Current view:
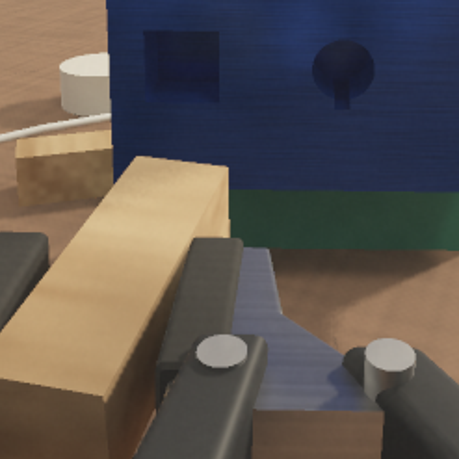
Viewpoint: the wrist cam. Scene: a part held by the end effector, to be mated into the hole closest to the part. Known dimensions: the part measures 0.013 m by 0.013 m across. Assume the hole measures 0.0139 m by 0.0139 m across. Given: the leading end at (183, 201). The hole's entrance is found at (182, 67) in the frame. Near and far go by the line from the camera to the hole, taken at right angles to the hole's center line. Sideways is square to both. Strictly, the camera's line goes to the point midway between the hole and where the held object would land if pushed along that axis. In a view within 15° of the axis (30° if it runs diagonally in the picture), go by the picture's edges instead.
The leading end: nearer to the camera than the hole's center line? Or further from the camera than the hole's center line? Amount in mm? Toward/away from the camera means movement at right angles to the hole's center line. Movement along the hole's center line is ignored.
further, 4.6 mm
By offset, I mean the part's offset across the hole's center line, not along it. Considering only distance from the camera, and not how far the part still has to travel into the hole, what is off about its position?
It is too far from the camera
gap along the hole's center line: 39.3 mm
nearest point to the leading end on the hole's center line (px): (137, 150)
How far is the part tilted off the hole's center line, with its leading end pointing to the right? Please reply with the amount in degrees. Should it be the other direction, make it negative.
7
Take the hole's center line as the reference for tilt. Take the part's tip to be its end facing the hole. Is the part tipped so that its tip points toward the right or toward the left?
Its tip points toward the right.
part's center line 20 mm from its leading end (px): (125, 299)
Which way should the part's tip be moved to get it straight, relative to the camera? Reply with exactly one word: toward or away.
away
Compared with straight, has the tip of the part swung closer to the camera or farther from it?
closer
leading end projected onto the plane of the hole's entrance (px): (215, 106)
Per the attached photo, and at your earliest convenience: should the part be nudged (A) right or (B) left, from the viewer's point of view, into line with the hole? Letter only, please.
B
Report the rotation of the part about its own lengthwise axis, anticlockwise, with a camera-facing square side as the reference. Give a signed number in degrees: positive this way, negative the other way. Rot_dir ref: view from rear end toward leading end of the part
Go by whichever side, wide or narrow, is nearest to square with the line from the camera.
28
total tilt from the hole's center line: 14 degrees
